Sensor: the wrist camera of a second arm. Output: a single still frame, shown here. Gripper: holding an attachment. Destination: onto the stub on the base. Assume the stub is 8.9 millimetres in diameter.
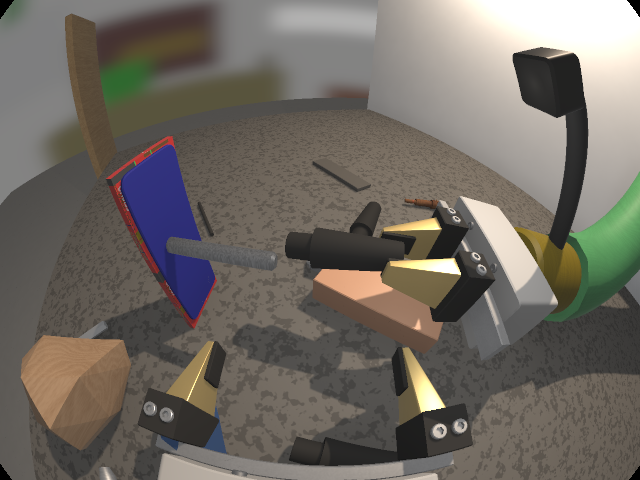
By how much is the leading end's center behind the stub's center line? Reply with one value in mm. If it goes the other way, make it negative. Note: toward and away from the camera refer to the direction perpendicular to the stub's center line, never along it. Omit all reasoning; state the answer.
21.8
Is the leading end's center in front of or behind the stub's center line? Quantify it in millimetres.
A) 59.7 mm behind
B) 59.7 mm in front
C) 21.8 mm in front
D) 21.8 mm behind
D
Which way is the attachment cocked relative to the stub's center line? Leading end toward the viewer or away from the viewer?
Away
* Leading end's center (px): [289, 244]
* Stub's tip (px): [275, 261]
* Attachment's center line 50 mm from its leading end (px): [381, 255]
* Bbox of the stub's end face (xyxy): [274, 255, 277, 268]
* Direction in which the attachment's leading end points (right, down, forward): [-0.98, -0.10, 0.19]
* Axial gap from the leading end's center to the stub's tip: 1.1 mm
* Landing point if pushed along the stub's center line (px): [287, 244]
